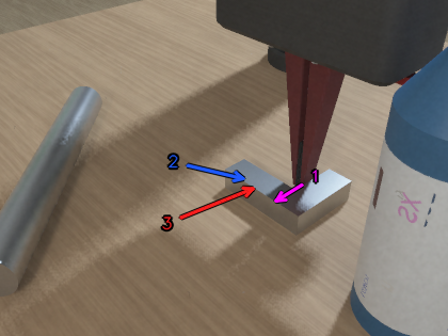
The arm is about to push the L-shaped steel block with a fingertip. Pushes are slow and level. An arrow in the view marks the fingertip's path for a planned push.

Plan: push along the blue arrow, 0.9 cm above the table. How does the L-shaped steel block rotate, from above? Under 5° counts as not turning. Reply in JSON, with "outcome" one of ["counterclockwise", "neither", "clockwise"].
{"outcome": "neither"}
